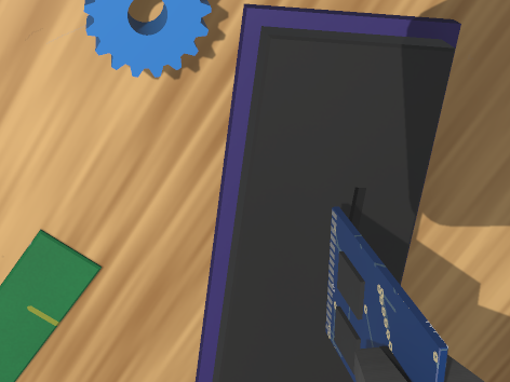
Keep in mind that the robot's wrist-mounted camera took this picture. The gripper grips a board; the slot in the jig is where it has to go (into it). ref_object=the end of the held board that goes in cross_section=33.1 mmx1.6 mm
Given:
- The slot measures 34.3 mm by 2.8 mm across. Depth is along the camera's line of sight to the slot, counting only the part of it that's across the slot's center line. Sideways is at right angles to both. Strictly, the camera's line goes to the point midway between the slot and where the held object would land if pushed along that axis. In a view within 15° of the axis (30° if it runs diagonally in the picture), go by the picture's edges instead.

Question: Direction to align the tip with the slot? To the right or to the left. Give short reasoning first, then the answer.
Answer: Tip at (331, 270), slot at (347, 252)
Gap along the axis ≈ 12.1 mm
Pushed straight in, it lands at (320, 249)
Its miss has a component of 22.6 px to the left
Scale that way ≈ 4.1 px/mm
Offset = 22.6 / 4.1 = 5.5 mm
Answer: Right

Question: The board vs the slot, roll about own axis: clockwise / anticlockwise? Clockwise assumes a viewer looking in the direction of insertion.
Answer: Anticlockwise

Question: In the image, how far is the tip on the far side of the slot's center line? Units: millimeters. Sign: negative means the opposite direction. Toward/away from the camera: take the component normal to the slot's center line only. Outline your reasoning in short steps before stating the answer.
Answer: Tip at (331, 270), slot at (347, 252)
Gap along the axis ≈ 12.1 mm
Pushed straight in, it lands at (320, 249)
Its miss has a component of 14.7 px nearer to the camera
Scale that way ≈ 3.54 px/mm
Offset = 14.7 / 3.54 = 4.2 mm
Answer: -4.2

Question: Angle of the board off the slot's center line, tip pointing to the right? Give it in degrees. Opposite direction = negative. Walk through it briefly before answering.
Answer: Tip at (331, 270)
30 mm back along its center line: (373, 334)
If it were straight, that would be at (363, 333)
The difference has a component of 8.3 px to the right
At about 4.91 px/mm, that's 8.3 / 4.91 = 1.7 mm
Its tail end leans asin(1.7 / 30) = 3° that way, so its tip points to the left
Answer: -3

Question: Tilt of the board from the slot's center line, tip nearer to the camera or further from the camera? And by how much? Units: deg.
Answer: Nearer, 3 degrees
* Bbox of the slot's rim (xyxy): [330, 187, 366, 312]
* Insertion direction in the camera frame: [-0.02, -0.44, 0.90]
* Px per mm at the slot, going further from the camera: 3.5
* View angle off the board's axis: 32 degrees
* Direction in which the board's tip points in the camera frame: [-0.09, -0.45, 0.89]
